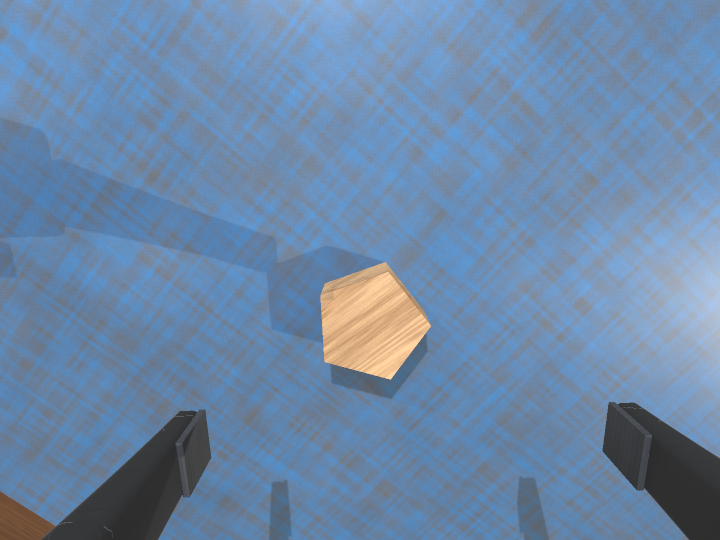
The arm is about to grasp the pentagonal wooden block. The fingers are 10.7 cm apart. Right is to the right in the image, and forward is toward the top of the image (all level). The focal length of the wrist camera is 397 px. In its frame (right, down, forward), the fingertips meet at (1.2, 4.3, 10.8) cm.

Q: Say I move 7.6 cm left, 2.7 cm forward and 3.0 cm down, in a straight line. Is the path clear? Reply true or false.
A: true
